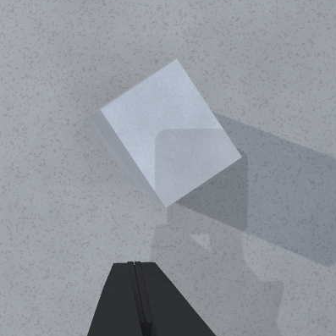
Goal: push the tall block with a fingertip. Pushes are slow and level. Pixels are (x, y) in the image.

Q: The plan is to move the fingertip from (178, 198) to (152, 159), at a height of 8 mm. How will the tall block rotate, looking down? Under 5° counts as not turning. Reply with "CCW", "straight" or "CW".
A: straight
